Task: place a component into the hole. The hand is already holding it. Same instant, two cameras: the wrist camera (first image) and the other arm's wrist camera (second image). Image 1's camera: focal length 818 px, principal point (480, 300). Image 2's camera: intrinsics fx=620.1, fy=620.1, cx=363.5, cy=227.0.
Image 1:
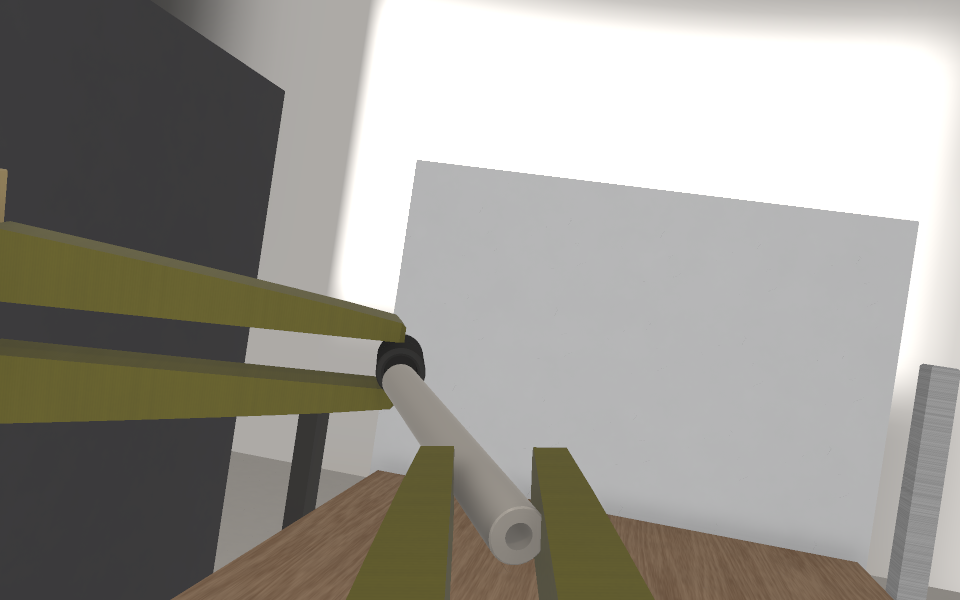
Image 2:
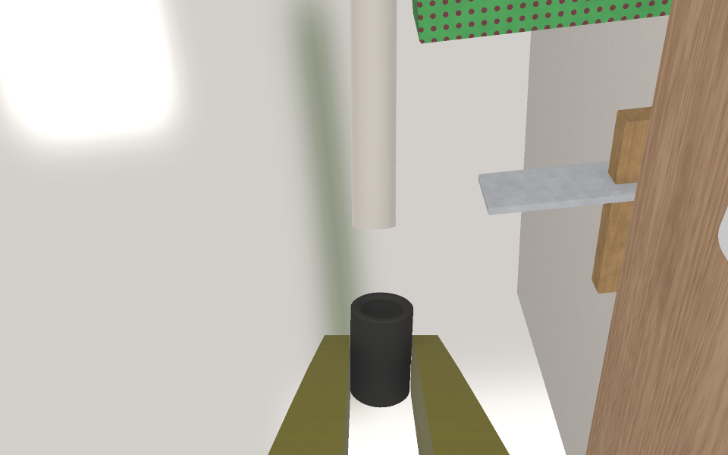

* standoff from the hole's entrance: 20.8 mm
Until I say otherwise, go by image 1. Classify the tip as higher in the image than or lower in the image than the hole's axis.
higher
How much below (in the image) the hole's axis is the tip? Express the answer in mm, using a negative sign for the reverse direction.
-2.5
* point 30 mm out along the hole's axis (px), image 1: (401, 399)
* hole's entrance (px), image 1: (400, 372)
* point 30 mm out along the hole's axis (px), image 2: (385, 185)
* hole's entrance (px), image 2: (382, 305)
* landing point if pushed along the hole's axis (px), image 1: (399, 364)
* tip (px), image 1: (400, 381)
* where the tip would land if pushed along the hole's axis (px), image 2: (372, 307)
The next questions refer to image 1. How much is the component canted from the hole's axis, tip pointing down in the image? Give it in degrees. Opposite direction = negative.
-1
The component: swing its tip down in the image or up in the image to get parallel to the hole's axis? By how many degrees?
down, 1 deg
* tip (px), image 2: (373, 225)
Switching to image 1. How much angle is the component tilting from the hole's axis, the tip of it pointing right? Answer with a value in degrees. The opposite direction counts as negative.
-10
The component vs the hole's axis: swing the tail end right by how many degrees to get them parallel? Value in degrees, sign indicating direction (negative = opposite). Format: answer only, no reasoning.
-10
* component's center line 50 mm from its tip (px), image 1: (443, 438)
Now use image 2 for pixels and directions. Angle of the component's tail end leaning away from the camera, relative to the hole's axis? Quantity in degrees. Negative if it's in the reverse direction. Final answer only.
10
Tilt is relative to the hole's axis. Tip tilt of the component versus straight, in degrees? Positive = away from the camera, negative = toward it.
-10°
